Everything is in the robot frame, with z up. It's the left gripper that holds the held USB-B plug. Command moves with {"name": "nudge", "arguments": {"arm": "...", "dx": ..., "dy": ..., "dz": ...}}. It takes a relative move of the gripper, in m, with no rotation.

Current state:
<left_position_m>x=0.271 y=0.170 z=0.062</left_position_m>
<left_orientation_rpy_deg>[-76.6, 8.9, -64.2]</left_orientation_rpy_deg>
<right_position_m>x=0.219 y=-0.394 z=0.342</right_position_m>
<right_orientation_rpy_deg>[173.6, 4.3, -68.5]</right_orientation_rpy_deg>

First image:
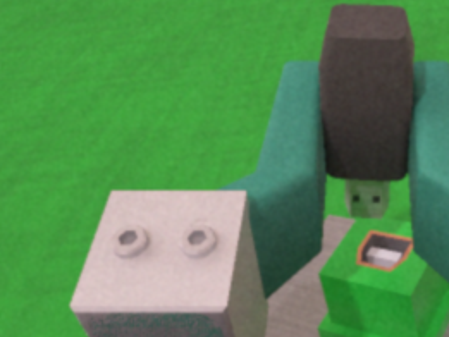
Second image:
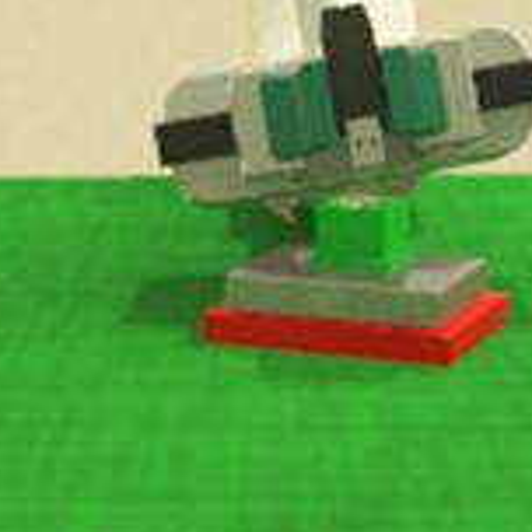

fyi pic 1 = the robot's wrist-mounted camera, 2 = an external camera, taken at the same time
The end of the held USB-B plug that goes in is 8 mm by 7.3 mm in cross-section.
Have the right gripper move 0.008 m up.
{"name": "nudge", "arguments": {"arm": "right", "dx": 0.000, "dy": 0.000, "dz": 0.008}}
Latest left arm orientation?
[-76.6, 8.9, -64.2]
